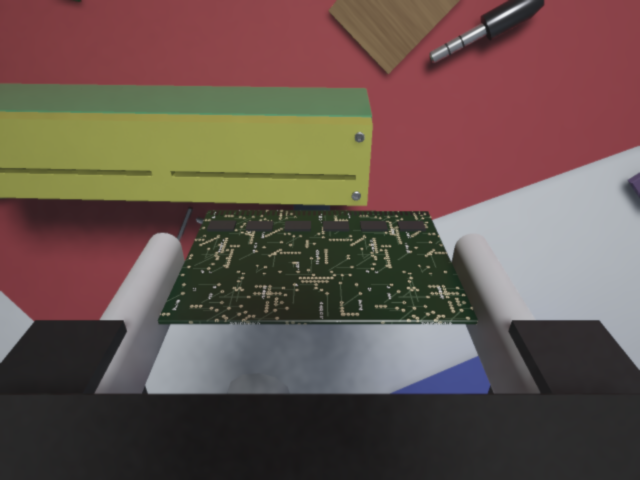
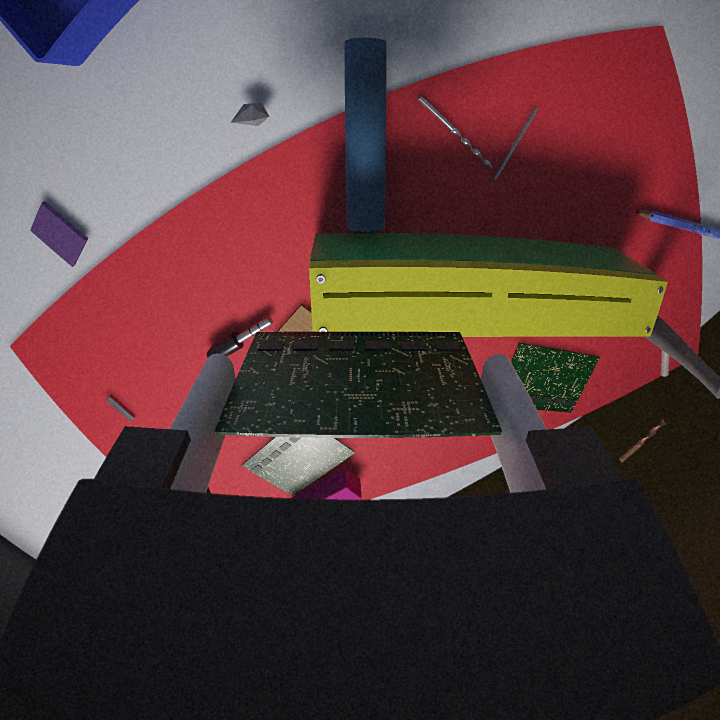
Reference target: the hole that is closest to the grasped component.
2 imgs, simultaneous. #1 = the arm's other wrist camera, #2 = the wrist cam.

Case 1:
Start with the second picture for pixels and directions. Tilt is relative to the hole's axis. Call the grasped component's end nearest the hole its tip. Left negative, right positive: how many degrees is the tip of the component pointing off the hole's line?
3°
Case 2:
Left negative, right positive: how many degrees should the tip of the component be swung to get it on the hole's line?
-3°
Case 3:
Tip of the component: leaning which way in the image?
Right
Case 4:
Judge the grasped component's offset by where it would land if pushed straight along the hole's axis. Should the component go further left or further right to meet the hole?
right
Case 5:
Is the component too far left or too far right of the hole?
left
